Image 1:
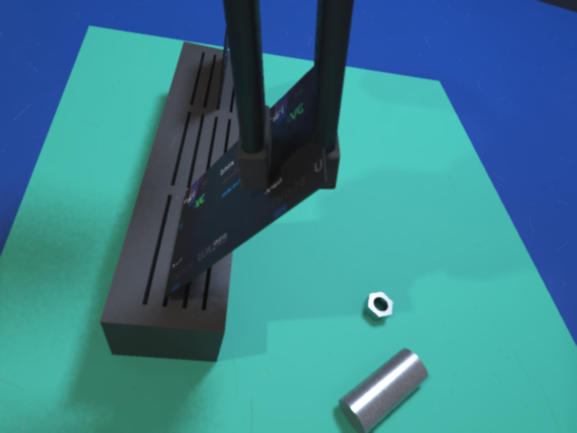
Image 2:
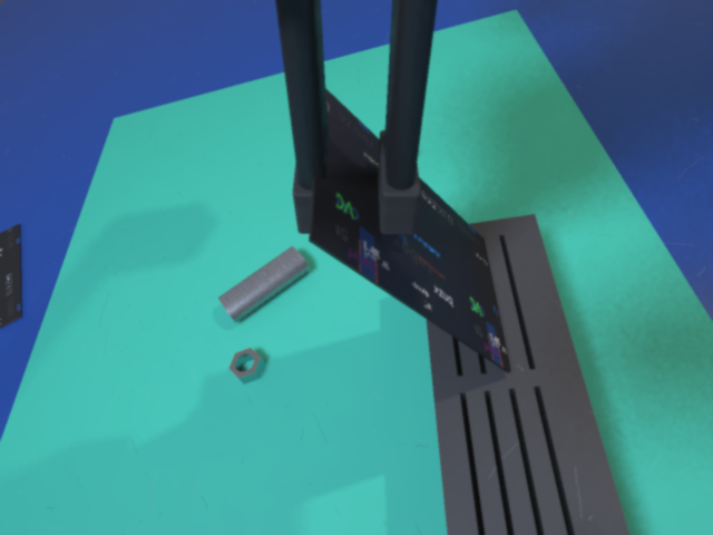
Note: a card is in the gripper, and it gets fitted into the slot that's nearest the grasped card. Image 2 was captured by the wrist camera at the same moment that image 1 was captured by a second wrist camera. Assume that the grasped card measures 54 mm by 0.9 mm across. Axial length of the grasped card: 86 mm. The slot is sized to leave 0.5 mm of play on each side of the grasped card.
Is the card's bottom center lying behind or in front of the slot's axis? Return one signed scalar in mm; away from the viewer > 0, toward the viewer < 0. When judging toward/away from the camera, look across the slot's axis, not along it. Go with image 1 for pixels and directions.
+1.9
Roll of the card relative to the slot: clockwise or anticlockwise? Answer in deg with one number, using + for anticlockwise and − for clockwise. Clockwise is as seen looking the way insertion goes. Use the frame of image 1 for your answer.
0
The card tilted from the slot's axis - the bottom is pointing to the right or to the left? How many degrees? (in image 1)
left, 28 degrees
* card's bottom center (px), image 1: (177, 239)
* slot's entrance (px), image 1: (176, 246)
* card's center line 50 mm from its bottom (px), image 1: (248, 178)
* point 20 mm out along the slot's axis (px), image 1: (176, 218)
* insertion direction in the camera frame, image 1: [-0.22, 0.59, 0.78]
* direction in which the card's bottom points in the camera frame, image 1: [-0.66, 0.46, 0.59]
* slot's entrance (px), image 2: (493, 298)
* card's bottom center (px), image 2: (494, 299)
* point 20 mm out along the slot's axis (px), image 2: (493, 264)
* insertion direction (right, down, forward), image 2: [0.22, 0.58, 0.78]
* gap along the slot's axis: 2.5 mm
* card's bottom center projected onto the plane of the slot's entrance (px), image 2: (494, 303)
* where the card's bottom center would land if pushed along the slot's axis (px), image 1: (177, 242)
